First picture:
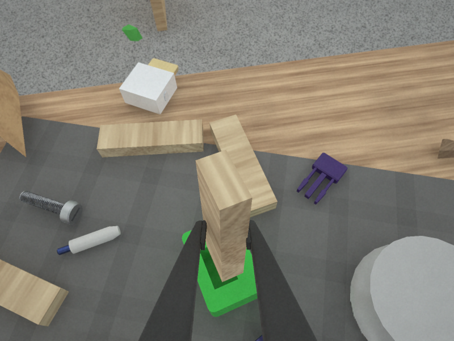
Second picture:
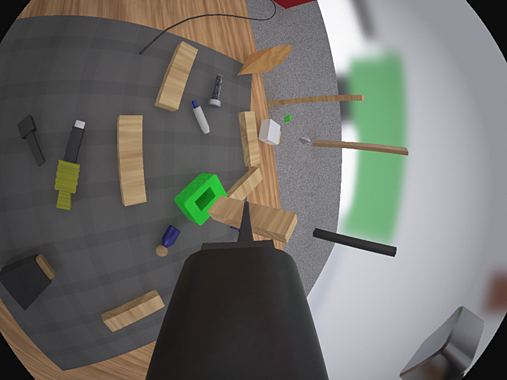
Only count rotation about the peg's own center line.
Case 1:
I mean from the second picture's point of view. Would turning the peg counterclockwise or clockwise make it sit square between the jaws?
clockwise

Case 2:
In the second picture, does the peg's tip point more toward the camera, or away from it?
away
